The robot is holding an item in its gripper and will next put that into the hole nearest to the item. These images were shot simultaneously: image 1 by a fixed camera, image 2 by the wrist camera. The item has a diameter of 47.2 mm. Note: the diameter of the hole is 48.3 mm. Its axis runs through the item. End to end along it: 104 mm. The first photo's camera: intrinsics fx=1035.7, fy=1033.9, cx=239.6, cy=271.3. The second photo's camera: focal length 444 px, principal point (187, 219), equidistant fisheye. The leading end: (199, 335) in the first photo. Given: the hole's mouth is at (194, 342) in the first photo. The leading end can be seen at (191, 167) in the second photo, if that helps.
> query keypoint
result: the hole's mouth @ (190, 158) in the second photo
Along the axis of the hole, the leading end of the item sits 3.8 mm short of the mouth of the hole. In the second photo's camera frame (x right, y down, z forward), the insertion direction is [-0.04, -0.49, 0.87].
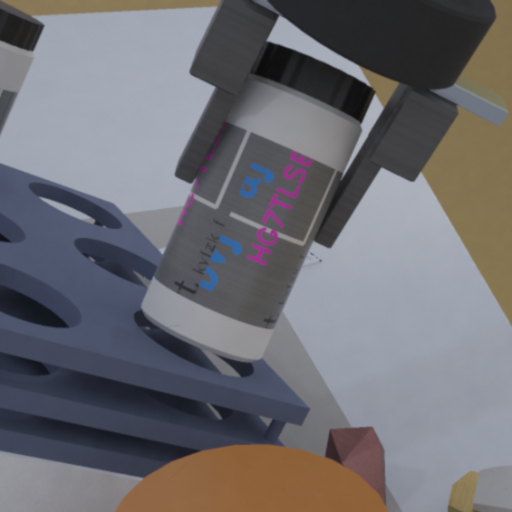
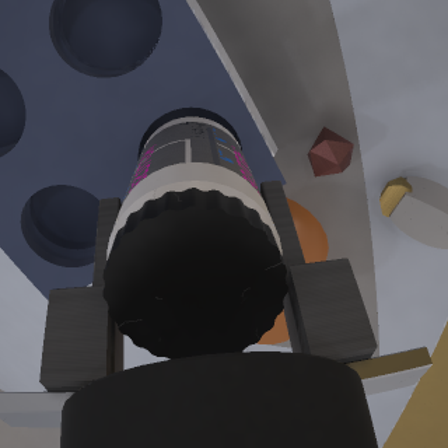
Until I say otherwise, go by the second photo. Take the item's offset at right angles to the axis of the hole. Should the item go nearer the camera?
Yes
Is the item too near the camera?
No
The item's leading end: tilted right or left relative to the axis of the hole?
right
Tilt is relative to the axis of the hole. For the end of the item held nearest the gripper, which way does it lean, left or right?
left
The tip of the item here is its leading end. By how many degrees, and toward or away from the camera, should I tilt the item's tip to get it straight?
6 degrees, toward the camera.
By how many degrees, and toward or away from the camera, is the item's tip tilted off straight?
6 degrees, away from the camera.
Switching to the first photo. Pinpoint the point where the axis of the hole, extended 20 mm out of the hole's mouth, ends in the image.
(218, 294)
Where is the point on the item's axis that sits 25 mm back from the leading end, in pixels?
(227, 272)
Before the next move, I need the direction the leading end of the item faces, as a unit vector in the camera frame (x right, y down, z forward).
[-0.40, 0.91, 0.10]
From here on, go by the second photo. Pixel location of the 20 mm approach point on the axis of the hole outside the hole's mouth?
(192, 175)
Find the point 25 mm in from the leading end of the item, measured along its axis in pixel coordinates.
(192, 184)
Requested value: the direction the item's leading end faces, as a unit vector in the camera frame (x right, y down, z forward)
[0.00, -0.40, 0.92]
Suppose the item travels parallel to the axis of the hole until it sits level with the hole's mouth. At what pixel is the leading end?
(191, 163)
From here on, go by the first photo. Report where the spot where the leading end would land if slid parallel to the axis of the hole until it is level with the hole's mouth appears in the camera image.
(194, 345)
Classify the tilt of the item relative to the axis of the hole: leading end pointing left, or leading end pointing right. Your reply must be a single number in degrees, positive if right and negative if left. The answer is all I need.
3
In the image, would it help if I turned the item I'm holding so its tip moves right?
No
